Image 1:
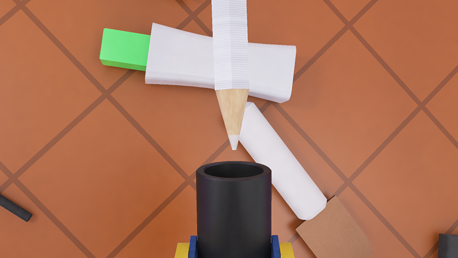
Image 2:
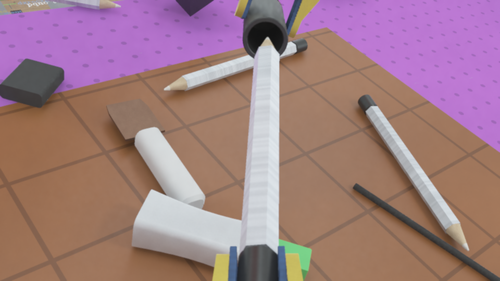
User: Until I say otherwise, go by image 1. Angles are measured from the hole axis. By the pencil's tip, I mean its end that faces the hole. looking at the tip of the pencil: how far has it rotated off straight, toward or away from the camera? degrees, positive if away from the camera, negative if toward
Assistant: -10°

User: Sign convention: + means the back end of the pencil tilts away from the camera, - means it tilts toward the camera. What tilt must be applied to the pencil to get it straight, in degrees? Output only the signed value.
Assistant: -10

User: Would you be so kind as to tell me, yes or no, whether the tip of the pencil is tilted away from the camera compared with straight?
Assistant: No

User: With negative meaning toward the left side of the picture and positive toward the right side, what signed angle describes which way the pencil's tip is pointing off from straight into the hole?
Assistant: +2°

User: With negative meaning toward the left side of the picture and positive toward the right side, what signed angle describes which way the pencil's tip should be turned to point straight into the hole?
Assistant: -2°

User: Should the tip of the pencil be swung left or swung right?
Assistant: It should be swung left.

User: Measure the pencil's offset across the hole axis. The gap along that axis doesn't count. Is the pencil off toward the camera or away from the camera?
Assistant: toward the camera

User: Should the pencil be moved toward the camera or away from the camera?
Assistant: away from the camera
